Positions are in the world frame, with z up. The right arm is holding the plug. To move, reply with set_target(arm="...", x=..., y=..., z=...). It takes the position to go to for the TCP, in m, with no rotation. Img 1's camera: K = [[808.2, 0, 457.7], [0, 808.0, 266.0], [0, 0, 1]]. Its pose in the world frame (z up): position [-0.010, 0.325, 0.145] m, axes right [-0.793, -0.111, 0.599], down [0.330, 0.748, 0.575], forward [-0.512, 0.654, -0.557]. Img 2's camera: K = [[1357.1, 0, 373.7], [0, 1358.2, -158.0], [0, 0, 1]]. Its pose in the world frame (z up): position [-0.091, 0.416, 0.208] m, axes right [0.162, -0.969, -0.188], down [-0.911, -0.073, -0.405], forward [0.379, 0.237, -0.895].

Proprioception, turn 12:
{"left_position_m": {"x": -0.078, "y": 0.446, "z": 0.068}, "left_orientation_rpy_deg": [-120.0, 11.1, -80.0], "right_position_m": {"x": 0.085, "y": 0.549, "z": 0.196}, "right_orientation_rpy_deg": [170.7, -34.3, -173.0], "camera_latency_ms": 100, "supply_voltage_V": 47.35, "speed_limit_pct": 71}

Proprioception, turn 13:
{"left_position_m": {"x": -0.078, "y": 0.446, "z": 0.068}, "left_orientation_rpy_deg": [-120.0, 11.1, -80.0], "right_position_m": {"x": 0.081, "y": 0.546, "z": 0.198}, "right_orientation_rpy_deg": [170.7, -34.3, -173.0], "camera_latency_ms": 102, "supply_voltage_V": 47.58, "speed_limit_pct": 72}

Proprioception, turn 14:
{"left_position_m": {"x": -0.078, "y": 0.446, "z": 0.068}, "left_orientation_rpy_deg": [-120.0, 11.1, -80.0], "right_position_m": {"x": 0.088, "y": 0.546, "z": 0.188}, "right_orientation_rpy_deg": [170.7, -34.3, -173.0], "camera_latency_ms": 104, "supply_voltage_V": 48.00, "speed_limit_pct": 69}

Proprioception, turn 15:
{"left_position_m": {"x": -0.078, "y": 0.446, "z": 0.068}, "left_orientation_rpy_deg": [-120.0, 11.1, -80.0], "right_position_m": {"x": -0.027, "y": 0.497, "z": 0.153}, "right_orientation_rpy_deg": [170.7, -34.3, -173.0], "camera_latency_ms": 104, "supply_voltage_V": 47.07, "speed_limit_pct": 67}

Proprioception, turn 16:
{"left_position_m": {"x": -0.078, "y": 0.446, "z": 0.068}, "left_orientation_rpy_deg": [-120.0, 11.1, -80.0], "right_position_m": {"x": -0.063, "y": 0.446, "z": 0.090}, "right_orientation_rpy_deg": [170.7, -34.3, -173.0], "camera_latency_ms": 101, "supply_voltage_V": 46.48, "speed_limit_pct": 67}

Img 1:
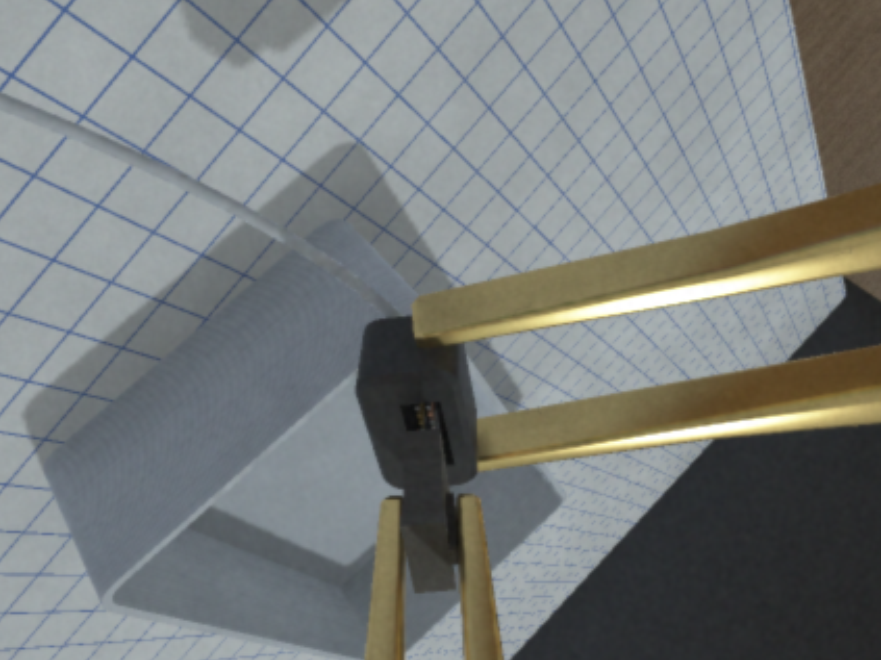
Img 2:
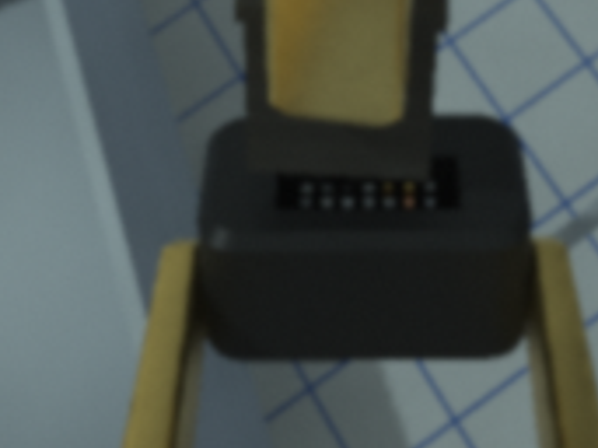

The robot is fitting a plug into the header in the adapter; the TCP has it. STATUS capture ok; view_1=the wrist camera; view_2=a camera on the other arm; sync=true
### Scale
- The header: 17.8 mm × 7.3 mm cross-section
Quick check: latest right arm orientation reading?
[170.7, -34.3, -173.0]
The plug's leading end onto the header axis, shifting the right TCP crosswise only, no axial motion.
set_target(arm="right", x=-0.063, y=0.443, z=0.090)
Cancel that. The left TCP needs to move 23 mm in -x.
set_target(arm="left", x=-0.101, y=0.446, z=0.068)
